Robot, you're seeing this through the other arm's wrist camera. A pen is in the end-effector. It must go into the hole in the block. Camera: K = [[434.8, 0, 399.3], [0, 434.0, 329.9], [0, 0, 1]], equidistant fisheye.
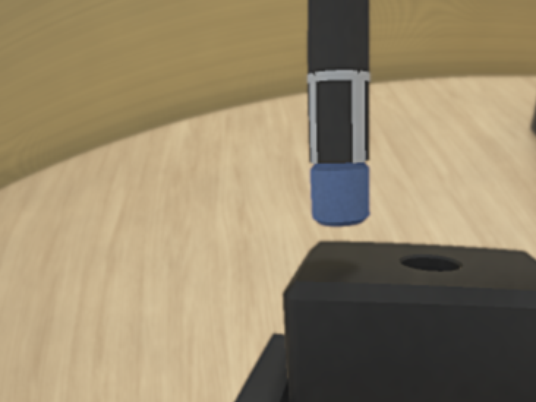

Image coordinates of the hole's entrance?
(430, 262)
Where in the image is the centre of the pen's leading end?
(341, 221)
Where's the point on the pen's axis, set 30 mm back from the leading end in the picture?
(338, 26)
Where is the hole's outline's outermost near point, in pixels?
(433, 270)
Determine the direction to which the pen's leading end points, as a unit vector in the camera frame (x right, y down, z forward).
[-0.01, 0.89, 0.46]
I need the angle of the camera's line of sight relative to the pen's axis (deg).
77°
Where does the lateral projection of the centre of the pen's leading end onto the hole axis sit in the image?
(433, 224)
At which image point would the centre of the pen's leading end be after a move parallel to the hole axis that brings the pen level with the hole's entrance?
(340, 259)
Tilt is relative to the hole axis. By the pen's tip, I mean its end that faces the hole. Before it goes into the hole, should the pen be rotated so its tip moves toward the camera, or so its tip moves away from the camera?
It should be rotated so its tip moves toward the camera.
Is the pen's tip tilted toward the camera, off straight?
No.
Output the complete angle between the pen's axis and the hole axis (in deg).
4°
